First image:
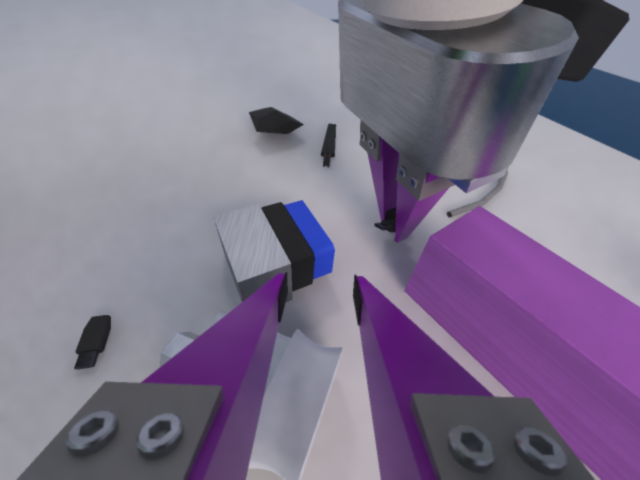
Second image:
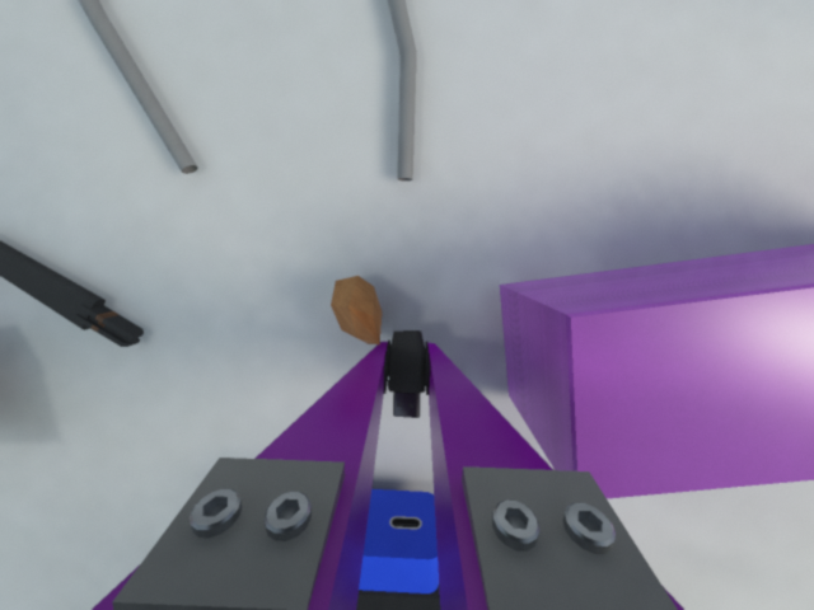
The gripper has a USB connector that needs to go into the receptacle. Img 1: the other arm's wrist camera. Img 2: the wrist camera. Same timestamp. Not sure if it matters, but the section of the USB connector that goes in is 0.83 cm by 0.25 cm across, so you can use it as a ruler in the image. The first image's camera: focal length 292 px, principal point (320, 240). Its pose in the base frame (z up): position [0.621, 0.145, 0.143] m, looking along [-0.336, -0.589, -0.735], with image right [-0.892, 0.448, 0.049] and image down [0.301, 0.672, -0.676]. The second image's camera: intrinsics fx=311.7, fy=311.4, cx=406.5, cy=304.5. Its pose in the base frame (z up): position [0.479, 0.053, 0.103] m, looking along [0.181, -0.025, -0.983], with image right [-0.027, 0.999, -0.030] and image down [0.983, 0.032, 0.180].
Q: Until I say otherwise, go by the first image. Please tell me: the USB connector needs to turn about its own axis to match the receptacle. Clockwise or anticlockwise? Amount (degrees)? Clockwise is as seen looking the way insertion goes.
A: anticlockwise, 19°
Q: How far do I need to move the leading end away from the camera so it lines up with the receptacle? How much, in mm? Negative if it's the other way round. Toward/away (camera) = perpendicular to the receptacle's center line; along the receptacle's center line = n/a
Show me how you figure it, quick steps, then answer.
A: The first image: leading end at (378, 226), receptacle at (324, 247)
The second image: leading end at (406, 416), receptacle at (405, 522)
Let g be the gap along the axis, d the offset away from the first image's camera, and s the offset downward in the first image
s ≈ -1.3 mm
In the first image it looks 34.9 mm out along the axis: 0.94 g - 0.34 d = 34.9
In the second image it looks 25.2 mm out along the axis: 0.7 g + 0.57 d + 0.43 s = 25.2
Solving: g = 37.0 mm, d = -0.3 mm
Answer: 0.3
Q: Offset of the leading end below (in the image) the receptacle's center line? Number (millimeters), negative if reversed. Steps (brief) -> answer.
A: Leading end at (378, 226), receptacle at (324, 247)
Gap along the axis ≈ 37.1 mm
Pushed straight in, it lands at (324, 245)
Its miss has a component of 2.3 px toward the top of the picture
Scale that way ≈ 1.78 px/mm
Offset = 2.3 / 1.78 = 1.3 mm
Answer: -1.3
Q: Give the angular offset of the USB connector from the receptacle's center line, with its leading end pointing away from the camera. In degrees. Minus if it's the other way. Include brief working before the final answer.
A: Leading end at (378, 226)
10 mm back along its center line: (389, 226)
If it were straight, that would be at (392, 221)
The difference has a component of 2.8 px further from the camera
At about 0.92 px/mm, that's 2.8 / 0.92 = 3.0 mm
Its back end leans asin(3.0 / 10) = 17° that way, so its leading end points nearer to the camera
Answer: -17
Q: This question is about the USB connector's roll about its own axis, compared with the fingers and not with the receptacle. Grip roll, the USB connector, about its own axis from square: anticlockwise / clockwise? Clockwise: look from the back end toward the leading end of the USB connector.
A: clockwise
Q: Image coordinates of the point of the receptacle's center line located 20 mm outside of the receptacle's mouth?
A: (355, 237)
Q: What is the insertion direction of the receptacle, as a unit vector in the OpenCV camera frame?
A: [-0.89, 0.30, -0.34]
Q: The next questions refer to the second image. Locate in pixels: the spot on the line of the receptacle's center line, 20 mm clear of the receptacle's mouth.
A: (407, 466)
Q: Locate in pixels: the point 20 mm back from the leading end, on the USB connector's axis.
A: (407, 347)
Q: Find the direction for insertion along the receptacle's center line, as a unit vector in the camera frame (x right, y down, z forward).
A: [-0.03, 0.98, 0.18]
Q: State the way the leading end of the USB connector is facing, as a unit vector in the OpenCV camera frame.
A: [-0.02, 0.98, -0.19]
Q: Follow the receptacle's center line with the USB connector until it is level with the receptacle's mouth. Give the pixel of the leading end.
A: (403, 525)
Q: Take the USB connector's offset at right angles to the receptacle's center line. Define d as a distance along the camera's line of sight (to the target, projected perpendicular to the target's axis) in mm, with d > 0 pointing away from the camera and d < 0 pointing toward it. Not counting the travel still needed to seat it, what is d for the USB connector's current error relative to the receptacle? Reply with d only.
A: -1.1
